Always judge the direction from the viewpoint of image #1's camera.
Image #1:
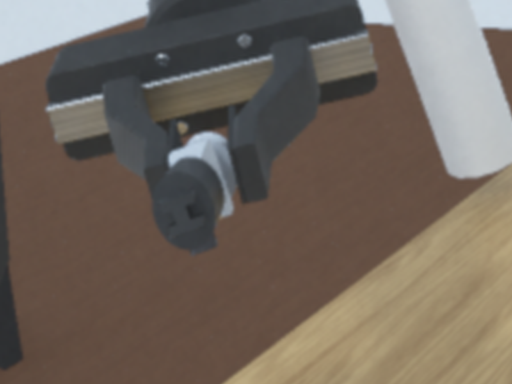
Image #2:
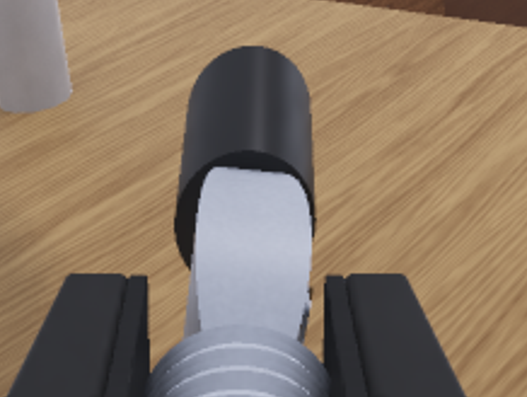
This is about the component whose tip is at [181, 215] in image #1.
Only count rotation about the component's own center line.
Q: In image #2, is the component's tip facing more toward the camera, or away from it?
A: Away
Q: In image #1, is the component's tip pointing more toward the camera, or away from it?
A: Toward
